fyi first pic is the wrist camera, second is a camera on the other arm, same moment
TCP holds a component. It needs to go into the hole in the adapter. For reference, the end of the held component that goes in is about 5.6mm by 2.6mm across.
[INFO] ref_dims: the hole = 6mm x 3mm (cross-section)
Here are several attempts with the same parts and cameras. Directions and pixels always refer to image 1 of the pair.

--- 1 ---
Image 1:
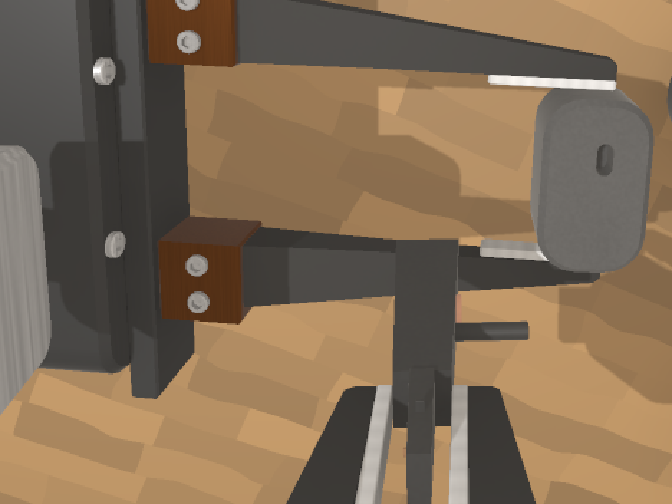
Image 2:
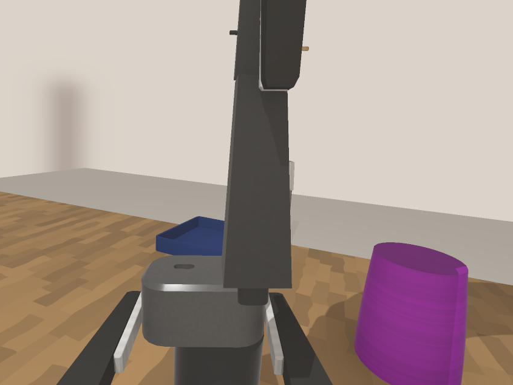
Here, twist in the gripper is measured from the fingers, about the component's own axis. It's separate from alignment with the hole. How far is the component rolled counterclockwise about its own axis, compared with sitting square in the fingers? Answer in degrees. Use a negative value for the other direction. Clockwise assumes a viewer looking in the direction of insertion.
0
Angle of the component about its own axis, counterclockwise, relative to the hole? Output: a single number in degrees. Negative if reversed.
+2
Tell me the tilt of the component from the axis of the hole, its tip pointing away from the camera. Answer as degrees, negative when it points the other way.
-1

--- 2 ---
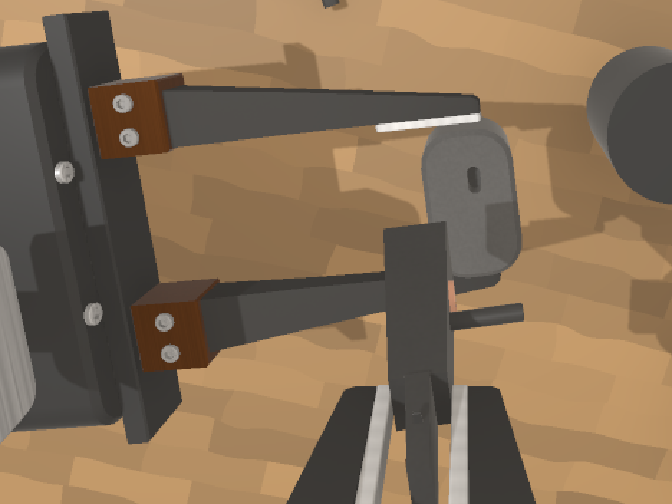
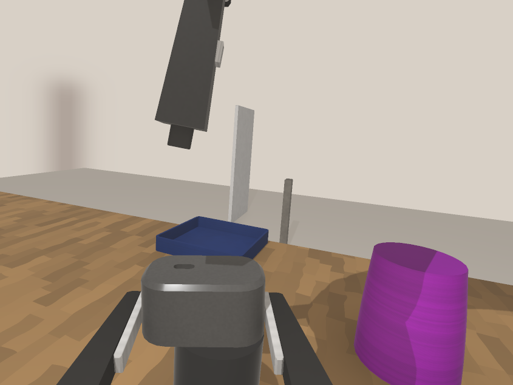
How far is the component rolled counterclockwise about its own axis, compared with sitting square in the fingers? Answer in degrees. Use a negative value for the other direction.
+6
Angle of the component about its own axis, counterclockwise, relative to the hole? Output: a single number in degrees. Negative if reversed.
-1
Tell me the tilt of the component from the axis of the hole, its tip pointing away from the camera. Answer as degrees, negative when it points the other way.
-10

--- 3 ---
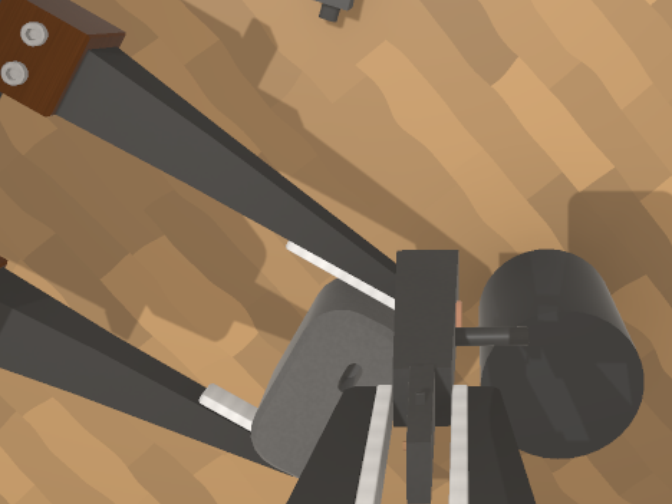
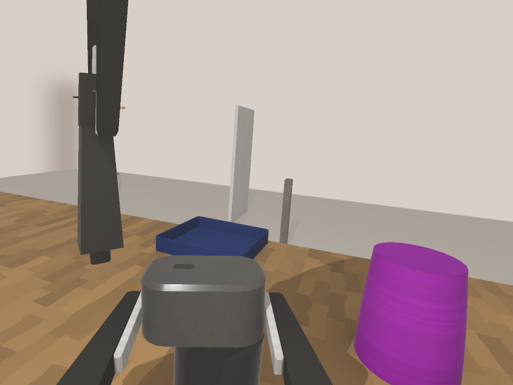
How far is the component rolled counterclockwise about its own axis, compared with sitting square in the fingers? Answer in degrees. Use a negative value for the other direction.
0
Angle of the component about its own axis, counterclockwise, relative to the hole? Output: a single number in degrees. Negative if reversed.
+30
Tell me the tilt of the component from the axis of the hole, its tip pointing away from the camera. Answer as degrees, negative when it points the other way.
0

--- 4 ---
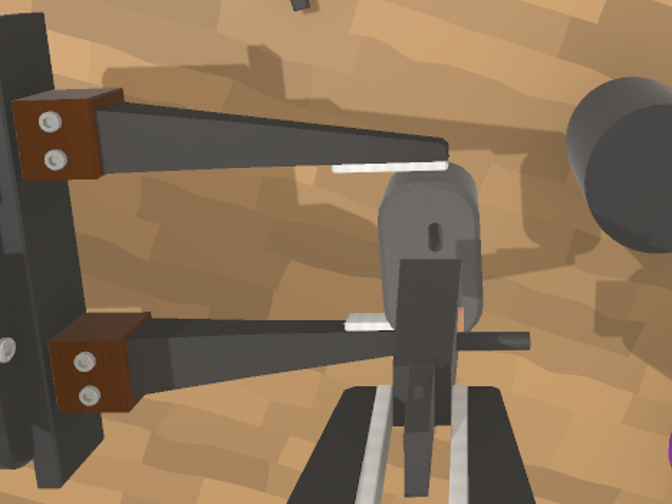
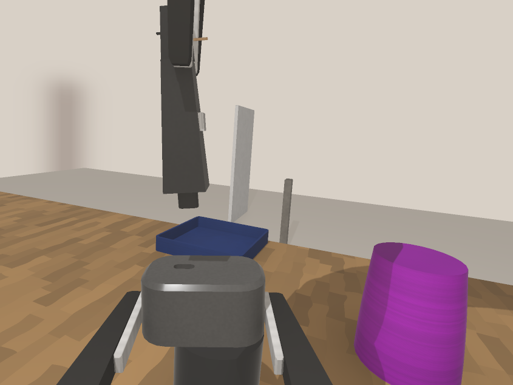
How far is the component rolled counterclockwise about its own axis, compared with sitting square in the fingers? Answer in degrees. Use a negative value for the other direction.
0
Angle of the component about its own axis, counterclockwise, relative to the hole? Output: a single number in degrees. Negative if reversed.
-3
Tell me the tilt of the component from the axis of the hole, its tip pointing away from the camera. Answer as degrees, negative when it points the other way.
+4

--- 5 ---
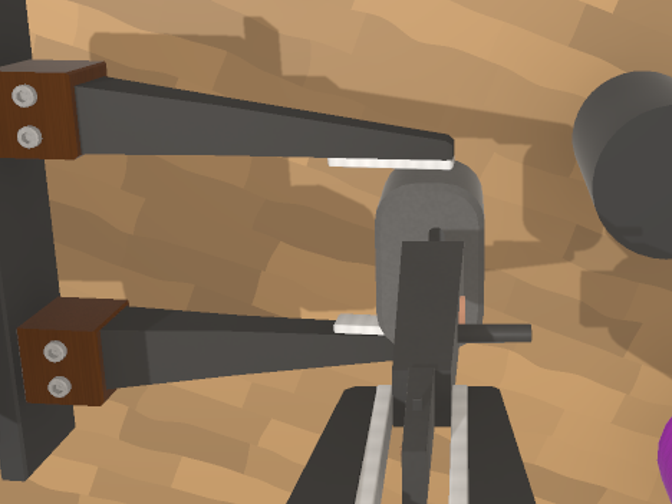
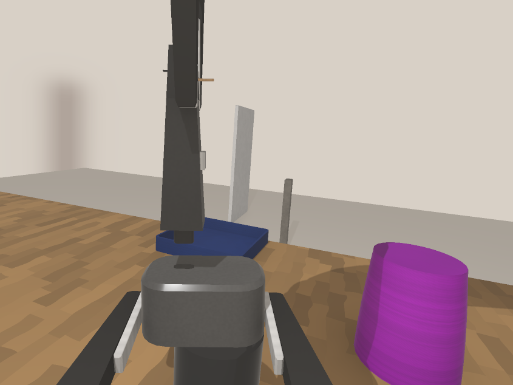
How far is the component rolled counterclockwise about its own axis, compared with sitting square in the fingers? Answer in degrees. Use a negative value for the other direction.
0
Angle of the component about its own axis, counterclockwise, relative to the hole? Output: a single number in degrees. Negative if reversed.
0
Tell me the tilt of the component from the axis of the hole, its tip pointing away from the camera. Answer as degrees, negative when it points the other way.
0

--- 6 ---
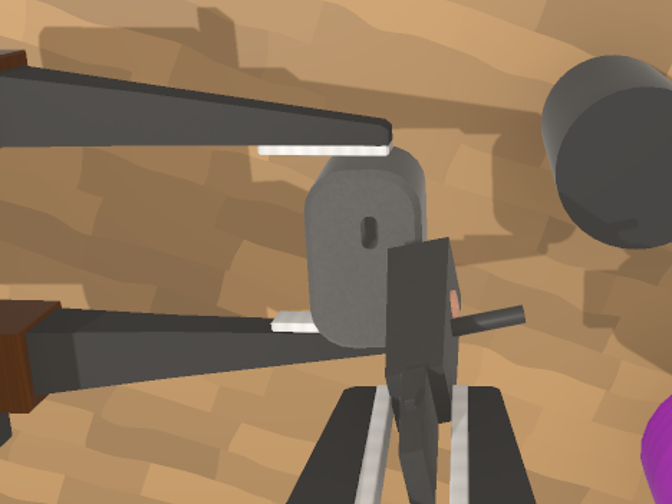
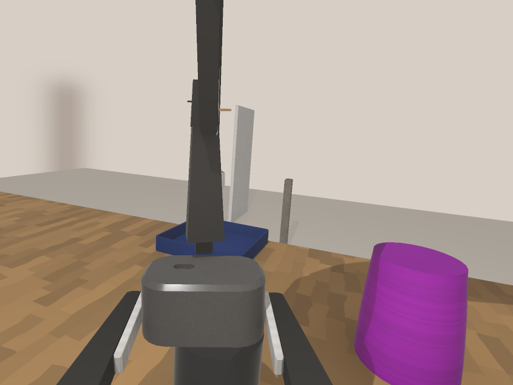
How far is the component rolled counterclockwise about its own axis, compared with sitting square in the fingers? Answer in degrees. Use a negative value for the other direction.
+11
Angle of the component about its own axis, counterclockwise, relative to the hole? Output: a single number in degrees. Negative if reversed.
+10
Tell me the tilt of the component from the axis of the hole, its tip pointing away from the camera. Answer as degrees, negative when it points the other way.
+1
